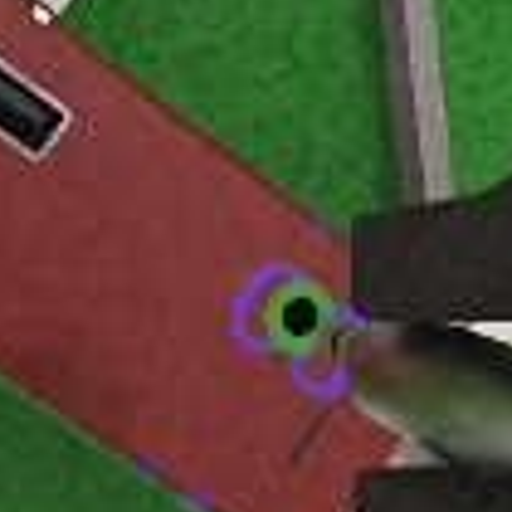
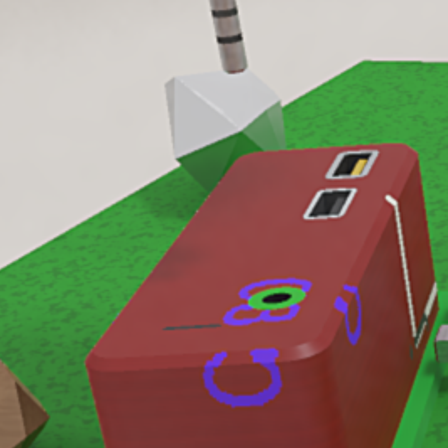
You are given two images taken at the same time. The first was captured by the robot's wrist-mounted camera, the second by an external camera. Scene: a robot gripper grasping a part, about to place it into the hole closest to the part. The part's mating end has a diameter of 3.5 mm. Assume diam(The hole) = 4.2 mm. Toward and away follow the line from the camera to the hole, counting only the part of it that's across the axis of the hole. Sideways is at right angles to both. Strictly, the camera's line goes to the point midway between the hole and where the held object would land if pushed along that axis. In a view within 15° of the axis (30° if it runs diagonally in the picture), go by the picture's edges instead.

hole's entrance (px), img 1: (300, 316)
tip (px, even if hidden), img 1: (331, 336)
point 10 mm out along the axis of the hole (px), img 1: (335, 331)
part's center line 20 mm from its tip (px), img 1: (434, 383)
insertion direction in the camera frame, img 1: [-0.25, -0.06, 0.97]
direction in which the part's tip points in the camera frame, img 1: [-0.24, -0.06, 0.97]
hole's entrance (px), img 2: (276, 298)
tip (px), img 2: (235, 71)
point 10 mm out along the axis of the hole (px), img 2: (264, 230)
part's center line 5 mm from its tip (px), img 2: (229, 34)
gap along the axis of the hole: 29.8 mm
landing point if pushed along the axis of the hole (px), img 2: (273, 276)
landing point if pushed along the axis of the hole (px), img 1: (225, 290)

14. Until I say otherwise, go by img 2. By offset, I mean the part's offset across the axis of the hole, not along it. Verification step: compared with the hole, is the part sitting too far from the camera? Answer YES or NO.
YES

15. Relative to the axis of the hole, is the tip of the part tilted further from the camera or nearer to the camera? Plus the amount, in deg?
nearer, 0.2°
